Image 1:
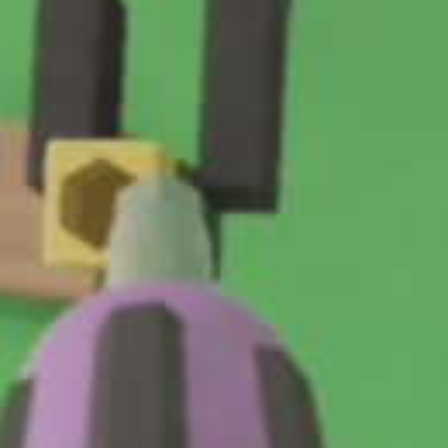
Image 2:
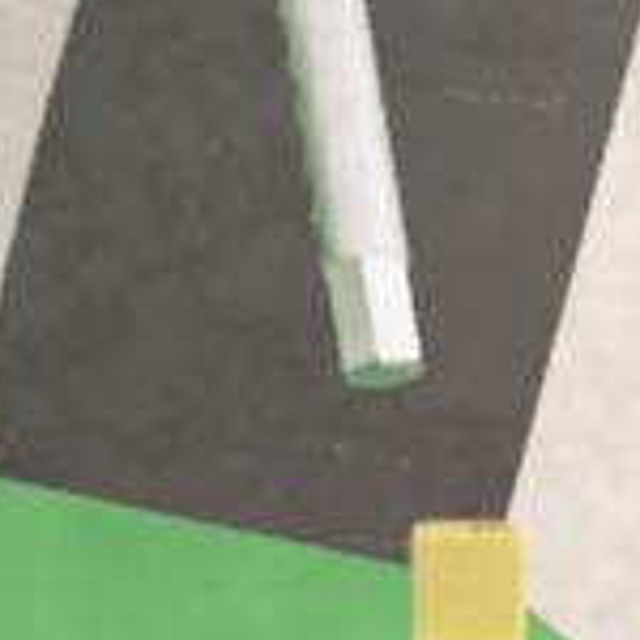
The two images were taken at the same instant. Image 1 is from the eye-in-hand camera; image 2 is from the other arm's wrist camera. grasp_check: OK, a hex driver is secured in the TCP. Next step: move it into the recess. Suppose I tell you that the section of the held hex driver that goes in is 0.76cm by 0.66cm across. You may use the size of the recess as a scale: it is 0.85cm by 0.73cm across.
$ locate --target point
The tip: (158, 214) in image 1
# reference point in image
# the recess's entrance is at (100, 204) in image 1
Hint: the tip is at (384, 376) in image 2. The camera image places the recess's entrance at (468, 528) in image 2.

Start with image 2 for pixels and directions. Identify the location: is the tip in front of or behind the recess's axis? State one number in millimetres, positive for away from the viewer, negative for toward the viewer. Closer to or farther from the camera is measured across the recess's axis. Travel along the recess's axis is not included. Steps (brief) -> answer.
Tip at (384, 376), recess at (468, 528)
Gap along the axis ≈ 13.4 mm
Pushed straight in, it lands at (385, 526)
Its miss has a component of 1.8 px away from the viewer
Scale that way ≈ 1.03 px/mm
Offset = 1.8 / 1.03 = 1.7 mm
Final answer: 1.7

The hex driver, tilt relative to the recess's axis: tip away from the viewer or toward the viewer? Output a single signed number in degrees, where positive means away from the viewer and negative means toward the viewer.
-18

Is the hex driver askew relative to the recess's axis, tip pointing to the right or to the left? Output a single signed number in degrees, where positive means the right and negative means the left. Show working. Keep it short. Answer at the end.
Tip at (384, 376)
30 mm back along its center line: (330, 59)
If it were straight, that would be at (379, 19)
The difference has a component of 53.5 px to the left
At about 11.36 px/mm, that's 53.5 / 11.36 = 4.7 mm
Its back end leans asin(4.7 / 30) = 9° that way, so its tip points to the right
Final answer: 9
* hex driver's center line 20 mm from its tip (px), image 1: (159, 286)
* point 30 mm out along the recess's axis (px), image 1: (20, 177)
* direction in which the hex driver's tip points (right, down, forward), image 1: [0.00, -0.34, 0.94]
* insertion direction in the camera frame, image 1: [0.16, -0.03, 0.99]
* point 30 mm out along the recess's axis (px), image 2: (467, 180)
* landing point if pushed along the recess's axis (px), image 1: (184, 223)
